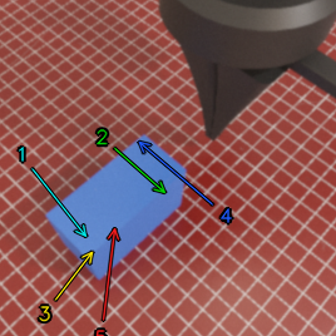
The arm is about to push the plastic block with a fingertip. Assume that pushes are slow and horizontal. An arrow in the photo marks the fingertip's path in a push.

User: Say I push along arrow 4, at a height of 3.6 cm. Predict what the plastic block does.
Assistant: It slides, and turns counterclockwise by about 40° (seen from above).
